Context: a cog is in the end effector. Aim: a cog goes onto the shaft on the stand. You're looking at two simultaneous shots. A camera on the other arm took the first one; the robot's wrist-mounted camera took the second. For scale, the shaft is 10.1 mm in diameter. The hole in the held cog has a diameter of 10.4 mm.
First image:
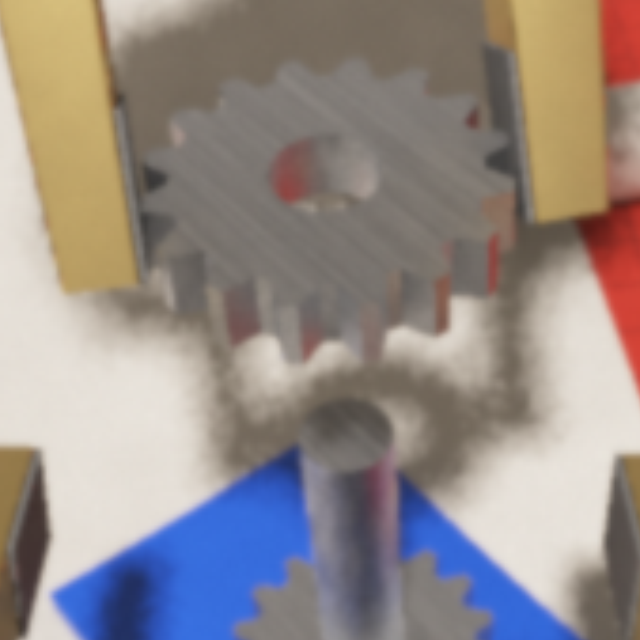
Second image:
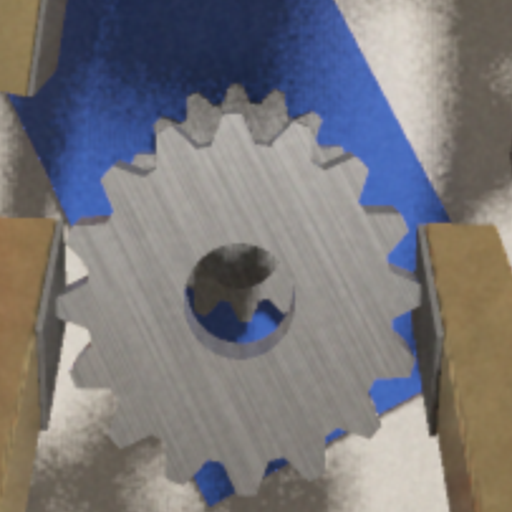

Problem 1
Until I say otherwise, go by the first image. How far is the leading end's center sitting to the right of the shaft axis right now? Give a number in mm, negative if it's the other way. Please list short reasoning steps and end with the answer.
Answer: Leading end at [329, 229], shaft at [346, 434]
Gap along the axis ≈ 29.9 mm
Pushed straight on, it lands at [346, 434]
Its miss has a component of 0.2 px to the left
Scale that way ≈ 9.48 px/mm
Offset = 0.2 / 9.48 = 0.0 mm
Answer: 0.0
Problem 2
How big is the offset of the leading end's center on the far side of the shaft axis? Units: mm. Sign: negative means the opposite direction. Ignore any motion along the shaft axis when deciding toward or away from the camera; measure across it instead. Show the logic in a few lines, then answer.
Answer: Leading end at [329, 229], shaft at [346, 434]
Gap along the axis ≈ 29.9 mm
Pushed straight on, it lands at [346, 434]
Its miss has a component of 0.1 px nearer to the camera
Scale that way ≈ 7.25 px/mm
Offset = 0.1 / 7.25 = 0.0 mm
Answer: 0.0
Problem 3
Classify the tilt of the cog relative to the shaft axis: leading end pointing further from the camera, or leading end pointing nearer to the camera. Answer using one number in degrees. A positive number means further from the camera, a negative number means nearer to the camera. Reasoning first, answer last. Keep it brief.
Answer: If it were straight, the cog would be seen about 47° from end-on
It's seen about 47° from end-on
Its back end leans 47 - 47 = 0°
Answer: 0
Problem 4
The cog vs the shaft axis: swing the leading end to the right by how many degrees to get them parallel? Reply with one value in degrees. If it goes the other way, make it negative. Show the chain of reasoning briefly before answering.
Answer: Leading end at [329, 229]
10 mm back along its center line: [323, 146]
If it were straight, that would be at [323, 146]
The difference has a component of 0.3 px to the right
At about 11.39 px/mm, that's 0.3 / 11.39 = 0.0 mm
Its back end leans asin(0.0 / 10) = 0° that way
Answer: 0
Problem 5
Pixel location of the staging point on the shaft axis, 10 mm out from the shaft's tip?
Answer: [341, 372]
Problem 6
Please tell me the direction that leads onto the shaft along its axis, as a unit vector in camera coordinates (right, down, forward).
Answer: [0.07, 0.80, 0.59]
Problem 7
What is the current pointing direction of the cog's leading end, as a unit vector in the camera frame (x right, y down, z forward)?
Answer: [0.07, 0.80, 0.59]
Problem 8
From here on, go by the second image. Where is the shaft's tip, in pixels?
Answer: [239, 243]
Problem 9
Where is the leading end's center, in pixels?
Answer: [239, 287]
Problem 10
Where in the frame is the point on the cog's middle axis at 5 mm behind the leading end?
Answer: [239, 297]
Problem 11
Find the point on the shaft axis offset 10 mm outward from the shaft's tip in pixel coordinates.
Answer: [239, 256]
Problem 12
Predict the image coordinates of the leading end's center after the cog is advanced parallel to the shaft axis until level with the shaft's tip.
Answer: [240, 243]
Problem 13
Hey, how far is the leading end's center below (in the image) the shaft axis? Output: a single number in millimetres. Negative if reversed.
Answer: 0.0
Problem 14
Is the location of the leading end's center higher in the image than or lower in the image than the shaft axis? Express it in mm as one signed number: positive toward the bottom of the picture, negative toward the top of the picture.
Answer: 0.0
